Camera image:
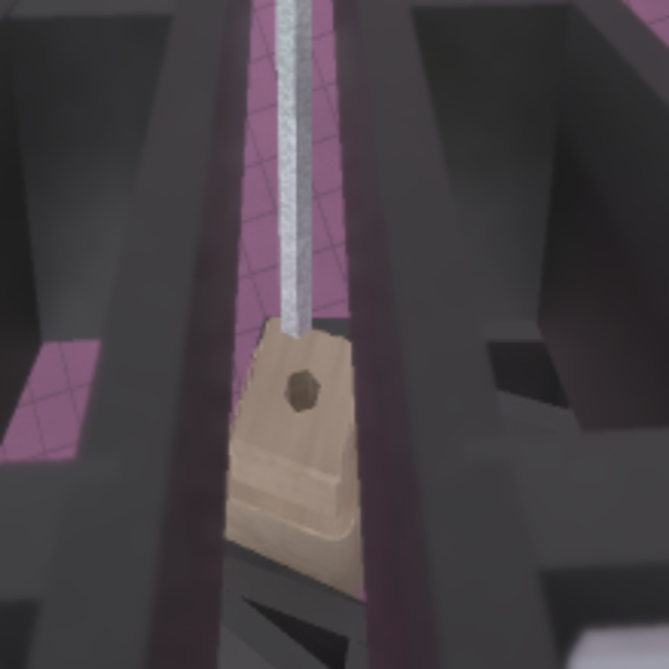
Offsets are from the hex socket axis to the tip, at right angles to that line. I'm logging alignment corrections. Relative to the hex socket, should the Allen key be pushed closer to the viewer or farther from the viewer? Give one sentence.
It should be pushed closer to the viewer.
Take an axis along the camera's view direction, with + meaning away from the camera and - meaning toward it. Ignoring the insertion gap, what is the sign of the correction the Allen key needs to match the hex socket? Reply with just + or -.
-
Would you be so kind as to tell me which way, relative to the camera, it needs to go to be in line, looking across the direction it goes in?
Toward the camera
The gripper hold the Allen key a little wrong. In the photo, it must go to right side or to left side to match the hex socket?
Right side
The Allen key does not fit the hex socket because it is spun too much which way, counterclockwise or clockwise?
counterclockwise
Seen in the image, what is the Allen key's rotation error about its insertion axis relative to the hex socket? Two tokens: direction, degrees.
anticlockwise 22
